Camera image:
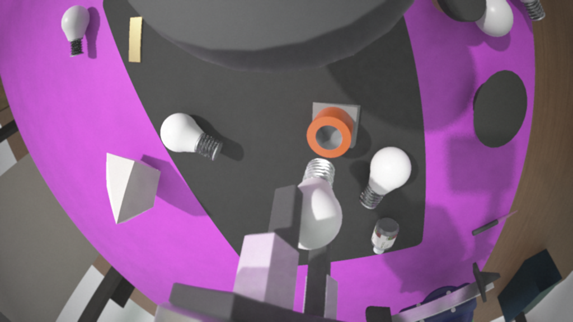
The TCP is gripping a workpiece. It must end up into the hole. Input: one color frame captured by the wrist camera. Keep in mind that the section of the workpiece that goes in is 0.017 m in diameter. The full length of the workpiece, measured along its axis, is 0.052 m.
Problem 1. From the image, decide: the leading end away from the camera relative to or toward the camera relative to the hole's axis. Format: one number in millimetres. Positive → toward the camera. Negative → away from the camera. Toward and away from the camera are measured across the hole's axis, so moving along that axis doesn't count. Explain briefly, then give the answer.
Leading end at x=320, y=168, hole at x=328, y=137
Gap along the axis ≈ 19.2 mm
Pushed straight in, it lands at x=326, y=153
Its miss has a component of 15.3 px away from the camera
Scale that way ≈ 1.35 px/mm
Offset = 15.3 / 1.35 = 11.3 mm
=> -11.3
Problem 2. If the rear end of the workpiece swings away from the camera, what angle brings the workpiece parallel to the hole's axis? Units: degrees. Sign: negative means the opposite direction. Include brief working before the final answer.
If it were straight, the workpiece would be seen about 34° from end-on
It's seen about 41° from end-on
Its rear end leans 41 - 34 = 7° away from the camera, so its leading end points toward the camera
=> -7
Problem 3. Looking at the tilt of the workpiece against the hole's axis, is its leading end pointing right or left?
Left
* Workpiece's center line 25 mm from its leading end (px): x=313, y=199
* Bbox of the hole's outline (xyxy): [315, 125, 342, 150]
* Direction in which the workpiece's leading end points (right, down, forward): [0.26, -0.62, 0.75]
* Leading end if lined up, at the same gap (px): x=323, y=151
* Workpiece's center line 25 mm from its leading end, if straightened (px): x=310, y=194
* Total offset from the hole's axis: 11.6 mm
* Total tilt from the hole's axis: 9 degrees
